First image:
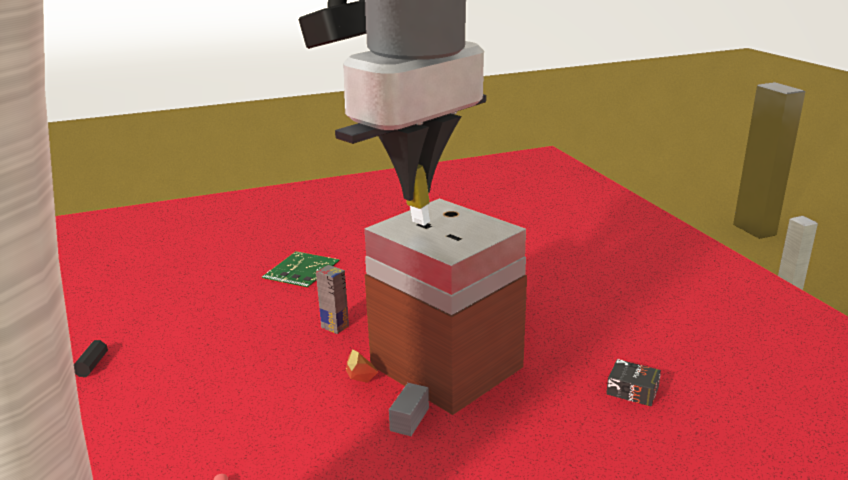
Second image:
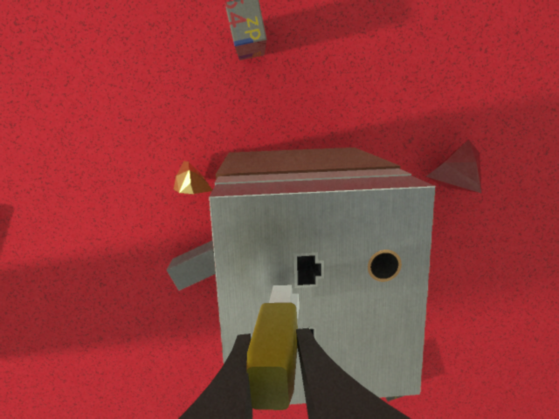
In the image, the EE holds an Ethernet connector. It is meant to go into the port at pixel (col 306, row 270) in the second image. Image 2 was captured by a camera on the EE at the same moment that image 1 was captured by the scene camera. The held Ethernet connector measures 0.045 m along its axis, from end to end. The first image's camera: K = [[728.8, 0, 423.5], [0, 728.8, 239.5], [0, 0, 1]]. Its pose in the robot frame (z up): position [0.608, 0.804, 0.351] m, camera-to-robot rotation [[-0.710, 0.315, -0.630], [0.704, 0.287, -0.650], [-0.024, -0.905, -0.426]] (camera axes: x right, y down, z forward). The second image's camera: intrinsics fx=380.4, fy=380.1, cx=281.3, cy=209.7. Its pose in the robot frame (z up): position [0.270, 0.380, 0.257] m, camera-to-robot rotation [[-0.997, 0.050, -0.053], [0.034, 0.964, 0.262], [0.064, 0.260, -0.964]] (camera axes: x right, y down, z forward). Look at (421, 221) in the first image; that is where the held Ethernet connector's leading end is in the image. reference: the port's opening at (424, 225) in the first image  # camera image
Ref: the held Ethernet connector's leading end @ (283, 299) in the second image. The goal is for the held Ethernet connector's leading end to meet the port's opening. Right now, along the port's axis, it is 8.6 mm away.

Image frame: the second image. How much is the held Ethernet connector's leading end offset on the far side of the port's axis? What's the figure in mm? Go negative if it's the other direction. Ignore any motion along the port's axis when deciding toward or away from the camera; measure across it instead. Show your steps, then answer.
The second image: tip at (283, 299), port at (306, 270)
The first image: tip at (421, 221), port at (424, 225)
Let g be the gap along the axis, d the offset away from the second image's camera, and s the offset to the right in the second image
s ≈ -10.5 mm
In the second image it looks 7.6 mm out along the axis: 0.43 g + 0.9 d + 0.08 s = 7.6
In the first image it looks 3.1 mm out along the axis: 0.91 g - 0.24 d + 0.33 s = 3.1
Solving: g = 8.6 mm, d = 5.3 mm
Answer: 5.3

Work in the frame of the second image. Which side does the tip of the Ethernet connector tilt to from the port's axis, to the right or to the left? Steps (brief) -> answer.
Tip at (283, 299)
30 mm back along its center line: (274, 350)
If it were straight, that would be at (290, 351)
The difference has a component of 15.8 px to the left
At about 3.53 px/mm, that's 15.8 / 3.53 = 4.5 mm
Its rear end leans asin(4.5 / 30) = 9° that way, so its tip points to the right
Answer: Right

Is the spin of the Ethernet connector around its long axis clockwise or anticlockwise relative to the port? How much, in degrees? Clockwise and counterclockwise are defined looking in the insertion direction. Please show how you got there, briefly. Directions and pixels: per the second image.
Across its tip, its midline runs from (271, 300) to (295, 299)
Matched to the port, that would run from (271, 299) to (295, 299)
So it's rolled about 2° anticlockwise
Answer: 2° anticlockwise

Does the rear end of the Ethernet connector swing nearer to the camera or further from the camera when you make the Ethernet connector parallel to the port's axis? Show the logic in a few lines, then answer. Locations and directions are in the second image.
Tip at (283, 299)
30 mm back along its center line: (274, 350)
If it were straight, that would be at (290, 351)
The difference has a component of 3.3 px nearer to the camera
At about 3.06 px/mm, that's 3.3 / 3.06 = 1.1 mm
Its rear end leans asin(1.1 / 30) = 2° that way, so its tip points further from the camera
Answer: Further

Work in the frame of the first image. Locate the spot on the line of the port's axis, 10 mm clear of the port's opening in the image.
(423, 213)

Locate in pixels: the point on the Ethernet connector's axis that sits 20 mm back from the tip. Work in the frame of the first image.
(417, 198)

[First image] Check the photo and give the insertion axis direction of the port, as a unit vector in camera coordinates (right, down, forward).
[0.02, 0.90, 0.43]

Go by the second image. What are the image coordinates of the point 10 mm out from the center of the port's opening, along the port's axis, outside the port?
(309, 282)

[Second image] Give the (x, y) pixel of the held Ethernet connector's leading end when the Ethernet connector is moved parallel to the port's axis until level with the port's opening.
(282, 288)

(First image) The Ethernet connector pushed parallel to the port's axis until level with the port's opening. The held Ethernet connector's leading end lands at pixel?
(421, 232)

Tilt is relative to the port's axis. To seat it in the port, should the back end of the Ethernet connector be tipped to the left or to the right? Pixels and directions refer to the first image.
right

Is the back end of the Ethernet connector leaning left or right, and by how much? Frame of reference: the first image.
Left, 7°
